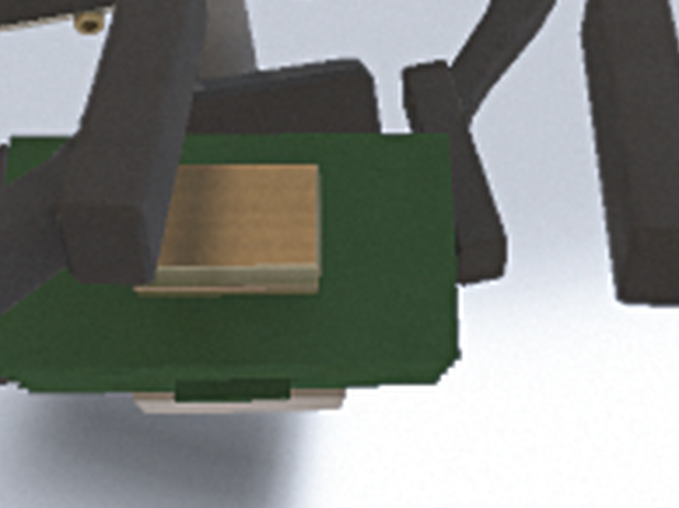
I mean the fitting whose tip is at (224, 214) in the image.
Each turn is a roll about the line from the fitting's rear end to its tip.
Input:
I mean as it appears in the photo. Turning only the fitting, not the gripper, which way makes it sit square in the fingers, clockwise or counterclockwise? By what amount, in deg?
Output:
Counterclockwise, 11°
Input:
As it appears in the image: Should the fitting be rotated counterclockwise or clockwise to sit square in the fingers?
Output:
Counterclockwise
